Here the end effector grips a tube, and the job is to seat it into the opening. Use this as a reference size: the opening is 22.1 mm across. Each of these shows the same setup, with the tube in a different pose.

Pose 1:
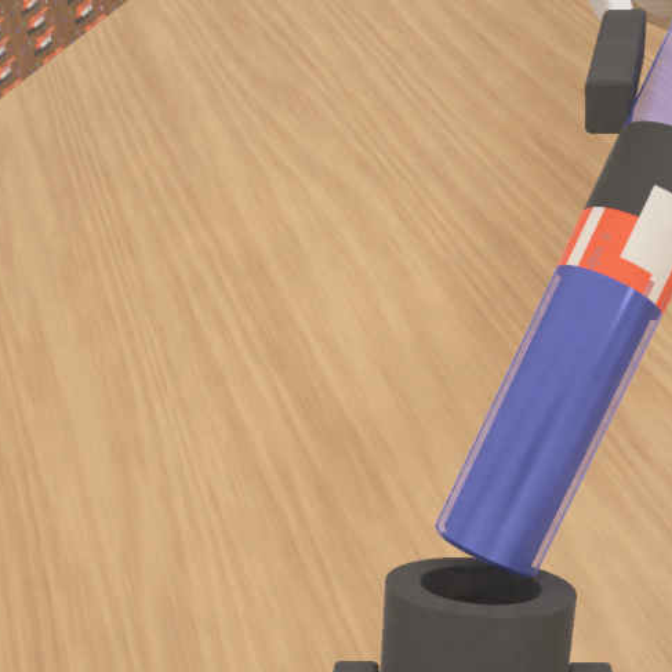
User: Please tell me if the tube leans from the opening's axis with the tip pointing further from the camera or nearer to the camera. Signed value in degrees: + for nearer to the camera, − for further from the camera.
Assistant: 7
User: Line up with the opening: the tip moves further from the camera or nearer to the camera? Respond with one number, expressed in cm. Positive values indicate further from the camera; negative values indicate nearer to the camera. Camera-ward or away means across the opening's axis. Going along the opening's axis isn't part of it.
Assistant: -0.71

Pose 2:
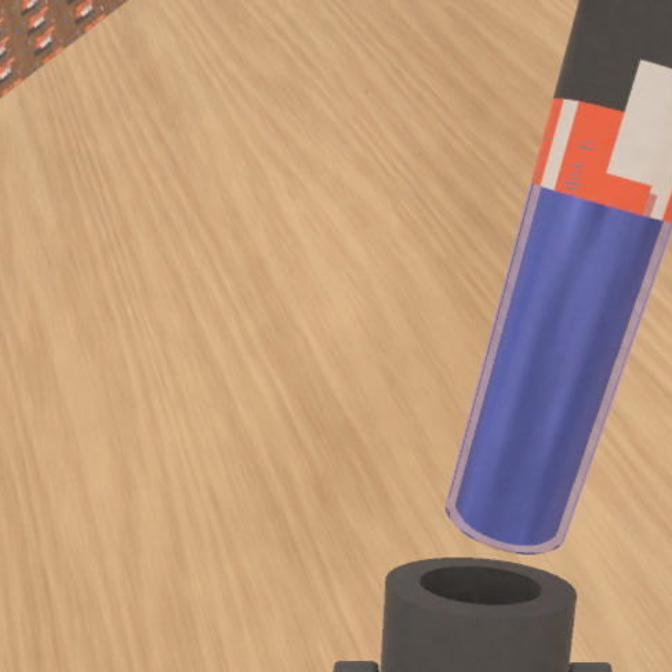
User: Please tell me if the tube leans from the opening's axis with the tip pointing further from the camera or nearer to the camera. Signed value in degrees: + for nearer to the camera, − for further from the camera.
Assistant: -13
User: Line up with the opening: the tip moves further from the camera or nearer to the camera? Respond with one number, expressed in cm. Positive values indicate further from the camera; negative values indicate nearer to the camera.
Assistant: 0.40

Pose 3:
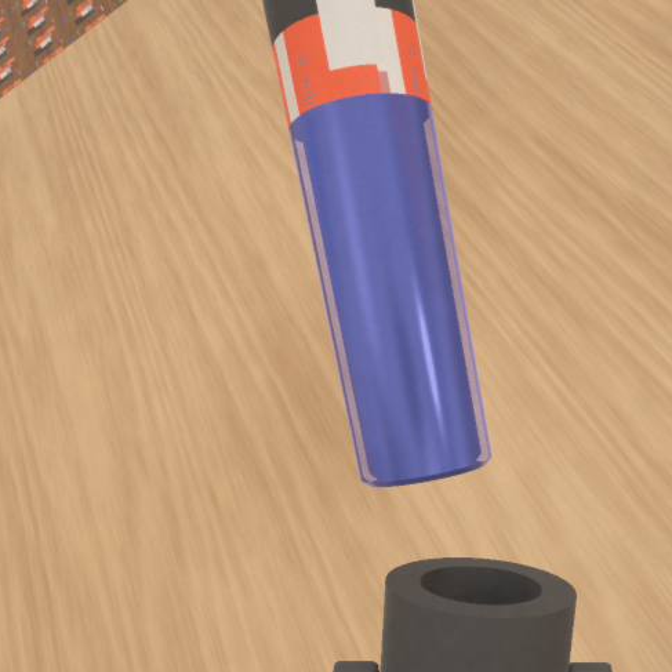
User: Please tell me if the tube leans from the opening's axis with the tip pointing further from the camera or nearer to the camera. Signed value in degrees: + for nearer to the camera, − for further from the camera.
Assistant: 2
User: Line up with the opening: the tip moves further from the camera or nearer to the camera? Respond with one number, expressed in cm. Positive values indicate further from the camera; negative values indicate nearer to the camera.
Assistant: 1.13

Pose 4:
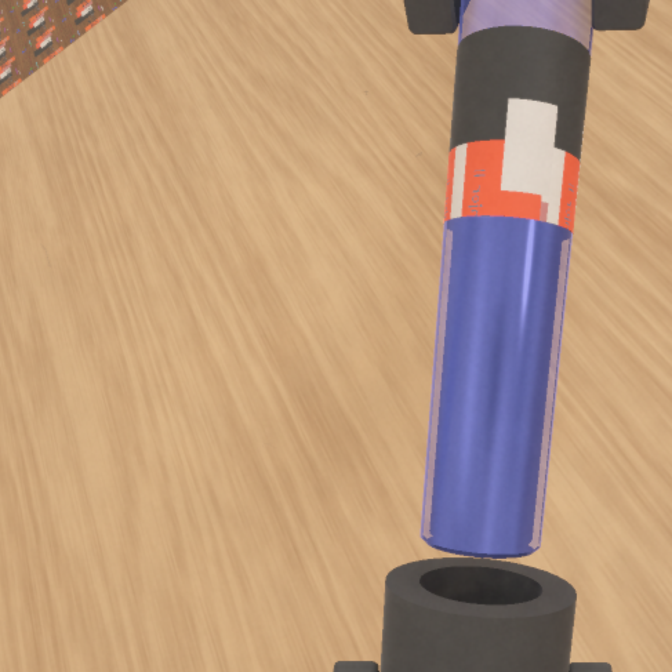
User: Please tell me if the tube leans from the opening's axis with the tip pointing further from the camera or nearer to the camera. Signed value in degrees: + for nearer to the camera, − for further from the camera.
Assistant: 2
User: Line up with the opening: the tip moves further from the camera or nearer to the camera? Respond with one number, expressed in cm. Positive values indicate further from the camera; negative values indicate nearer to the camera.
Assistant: 0.17

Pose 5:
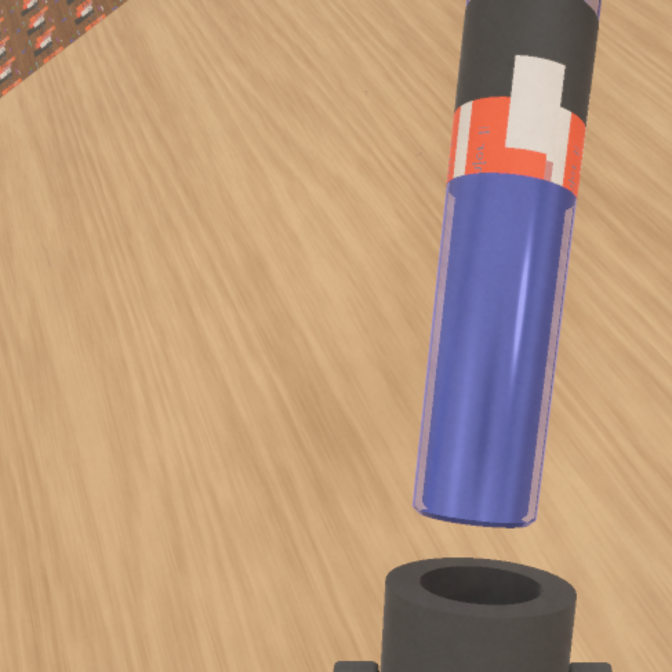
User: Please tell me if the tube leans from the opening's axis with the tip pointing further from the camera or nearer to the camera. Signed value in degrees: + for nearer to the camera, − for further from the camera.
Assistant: 5
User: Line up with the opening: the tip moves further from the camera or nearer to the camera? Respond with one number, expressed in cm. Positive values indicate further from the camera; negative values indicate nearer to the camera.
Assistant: 0.51

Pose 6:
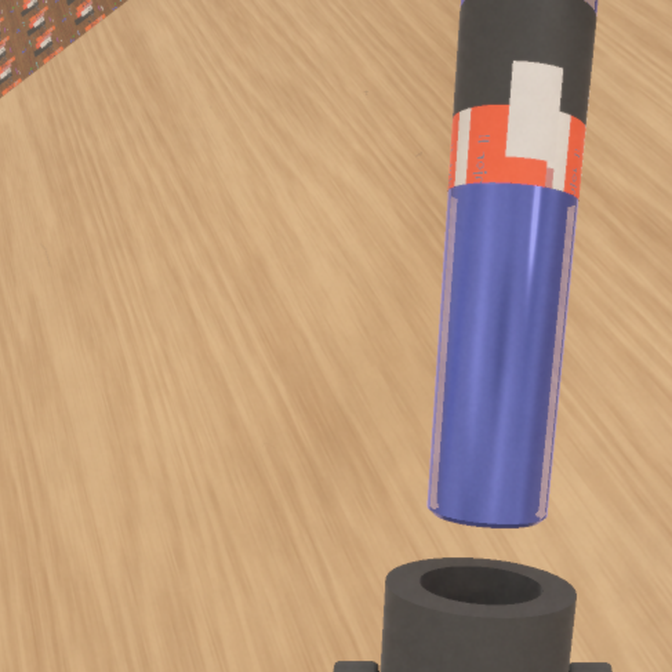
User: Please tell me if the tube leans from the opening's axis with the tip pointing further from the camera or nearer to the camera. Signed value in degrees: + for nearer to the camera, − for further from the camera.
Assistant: 0
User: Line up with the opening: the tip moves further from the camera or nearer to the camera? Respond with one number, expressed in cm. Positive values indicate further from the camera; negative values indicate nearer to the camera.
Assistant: 0.00

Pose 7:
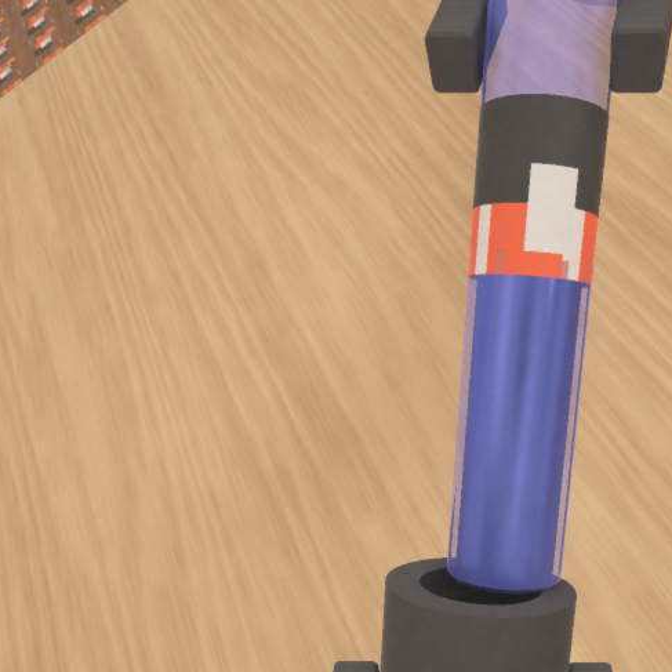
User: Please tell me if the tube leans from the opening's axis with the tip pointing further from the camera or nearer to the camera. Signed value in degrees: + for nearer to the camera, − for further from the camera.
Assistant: 0
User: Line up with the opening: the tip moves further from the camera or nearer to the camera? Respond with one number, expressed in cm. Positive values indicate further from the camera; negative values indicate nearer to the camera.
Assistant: -0.50

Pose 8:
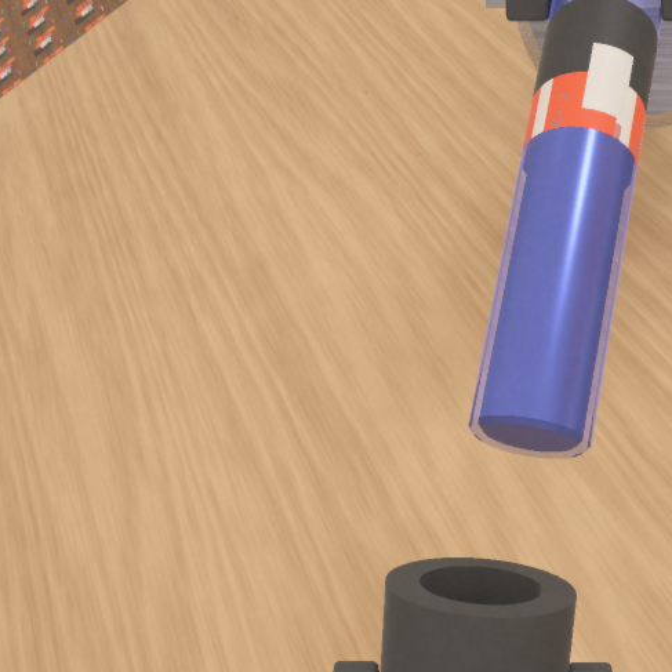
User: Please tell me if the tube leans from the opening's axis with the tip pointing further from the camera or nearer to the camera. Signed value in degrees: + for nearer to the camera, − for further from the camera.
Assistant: 22
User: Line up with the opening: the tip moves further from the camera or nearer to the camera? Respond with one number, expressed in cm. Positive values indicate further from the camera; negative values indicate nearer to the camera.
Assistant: 0.15
